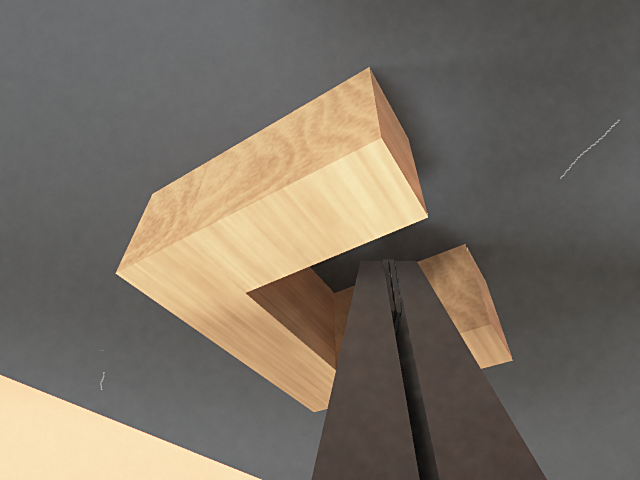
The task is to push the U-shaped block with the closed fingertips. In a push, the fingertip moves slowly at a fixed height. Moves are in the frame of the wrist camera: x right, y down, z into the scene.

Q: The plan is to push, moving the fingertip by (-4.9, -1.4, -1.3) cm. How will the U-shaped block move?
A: It slides, and turns counterclockwise by about 30° (seen from above).

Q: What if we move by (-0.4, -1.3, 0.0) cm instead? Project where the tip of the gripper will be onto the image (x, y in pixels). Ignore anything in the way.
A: (370, 223)

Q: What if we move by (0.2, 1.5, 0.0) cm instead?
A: (392, 336)

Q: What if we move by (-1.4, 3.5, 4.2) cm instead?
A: (326, 367)

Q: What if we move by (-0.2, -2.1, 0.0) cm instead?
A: (378, 189)

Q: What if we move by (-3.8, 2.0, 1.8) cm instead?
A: (242, 340)
